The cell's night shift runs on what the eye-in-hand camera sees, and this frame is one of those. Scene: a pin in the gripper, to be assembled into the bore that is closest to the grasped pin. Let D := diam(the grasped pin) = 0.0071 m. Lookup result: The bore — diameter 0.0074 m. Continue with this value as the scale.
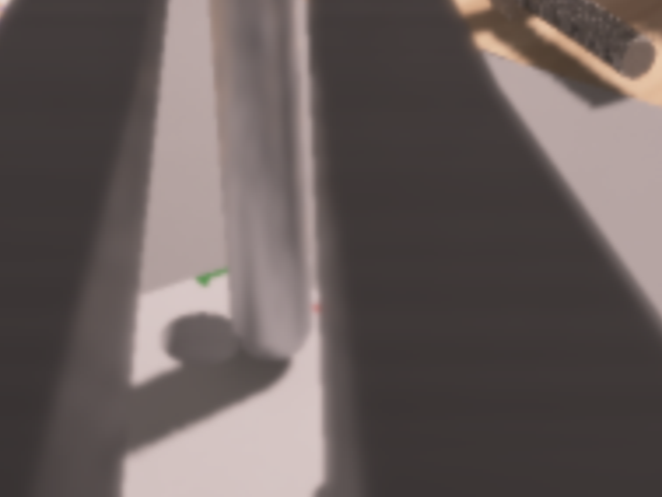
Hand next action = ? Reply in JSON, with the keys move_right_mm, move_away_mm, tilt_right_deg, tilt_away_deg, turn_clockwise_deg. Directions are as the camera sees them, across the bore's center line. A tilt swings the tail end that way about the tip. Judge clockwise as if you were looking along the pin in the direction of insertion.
{"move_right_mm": -6.3, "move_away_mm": 2.3, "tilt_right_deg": 3, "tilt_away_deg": 0, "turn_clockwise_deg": 0}
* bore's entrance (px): (201, 338)
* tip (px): (274, 351)
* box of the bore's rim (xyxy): [158, 312, 243, 365]
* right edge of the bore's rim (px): (243, 337)

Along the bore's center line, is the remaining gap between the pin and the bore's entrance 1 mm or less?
yes
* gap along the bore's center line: 0.2 mm
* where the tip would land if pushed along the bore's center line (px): (274, 353)
